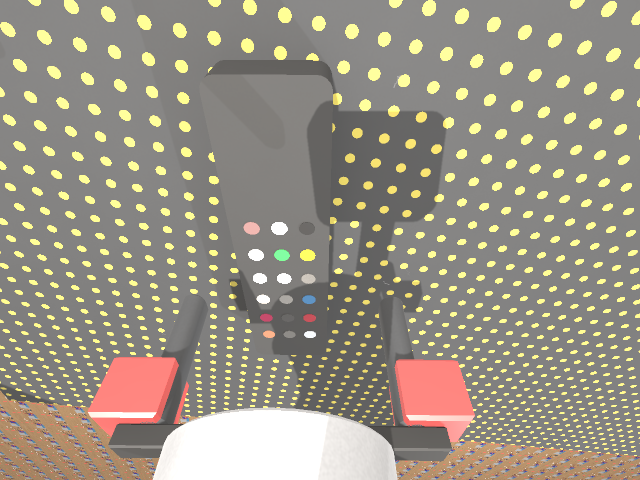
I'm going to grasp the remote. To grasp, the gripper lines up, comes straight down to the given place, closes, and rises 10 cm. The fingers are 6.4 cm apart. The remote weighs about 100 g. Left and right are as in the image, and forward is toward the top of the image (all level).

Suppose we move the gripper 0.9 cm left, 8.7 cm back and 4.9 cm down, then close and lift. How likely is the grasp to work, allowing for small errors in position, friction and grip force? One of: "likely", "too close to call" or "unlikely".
likely
